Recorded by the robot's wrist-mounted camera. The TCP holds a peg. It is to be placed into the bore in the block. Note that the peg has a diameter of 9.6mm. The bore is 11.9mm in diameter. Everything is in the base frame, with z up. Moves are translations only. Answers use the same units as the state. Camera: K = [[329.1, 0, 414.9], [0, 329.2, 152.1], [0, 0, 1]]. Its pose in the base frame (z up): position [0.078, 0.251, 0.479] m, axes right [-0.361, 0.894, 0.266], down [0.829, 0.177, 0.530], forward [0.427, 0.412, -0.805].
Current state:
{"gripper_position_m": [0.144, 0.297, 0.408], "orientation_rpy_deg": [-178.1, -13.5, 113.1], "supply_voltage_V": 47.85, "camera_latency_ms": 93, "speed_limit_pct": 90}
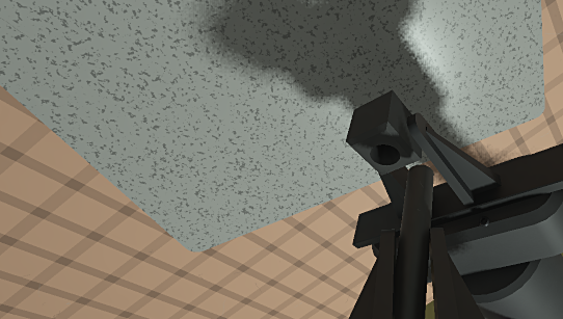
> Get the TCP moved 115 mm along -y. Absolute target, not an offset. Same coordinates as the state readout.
[0.144, 0.182, 0.408]

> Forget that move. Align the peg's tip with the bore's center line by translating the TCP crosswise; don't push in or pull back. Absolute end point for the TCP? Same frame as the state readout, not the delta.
[0.150, 0.285, 0.403]

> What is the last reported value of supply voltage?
47.85 V
